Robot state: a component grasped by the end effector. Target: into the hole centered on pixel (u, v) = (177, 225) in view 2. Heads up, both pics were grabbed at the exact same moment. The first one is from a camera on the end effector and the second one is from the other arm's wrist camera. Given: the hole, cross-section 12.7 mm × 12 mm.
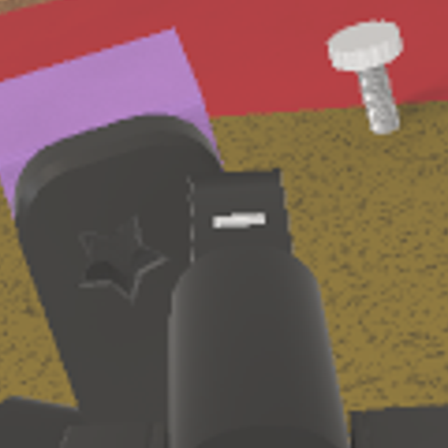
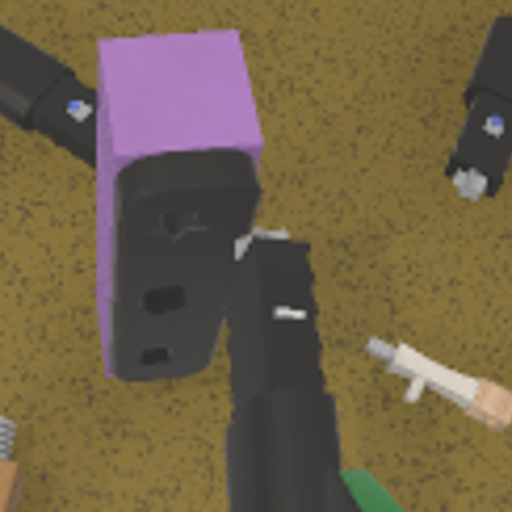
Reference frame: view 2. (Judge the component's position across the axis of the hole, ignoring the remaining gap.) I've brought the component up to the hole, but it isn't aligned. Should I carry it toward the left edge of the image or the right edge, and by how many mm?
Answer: The left edge, 18 mm

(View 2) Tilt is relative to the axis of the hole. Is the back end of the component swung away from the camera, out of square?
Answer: No

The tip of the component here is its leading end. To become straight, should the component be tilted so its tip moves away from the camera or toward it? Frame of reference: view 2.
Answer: It should be tilted so its tip moves toward the camera.

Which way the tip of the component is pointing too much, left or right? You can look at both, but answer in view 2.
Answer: It points too much to the right.

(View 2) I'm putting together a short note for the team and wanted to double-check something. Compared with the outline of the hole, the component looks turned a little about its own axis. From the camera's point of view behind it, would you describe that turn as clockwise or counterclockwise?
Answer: Clockwise

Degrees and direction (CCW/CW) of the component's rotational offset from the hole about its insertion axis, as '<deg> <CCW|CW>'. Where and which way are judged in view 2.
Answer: 12 CW
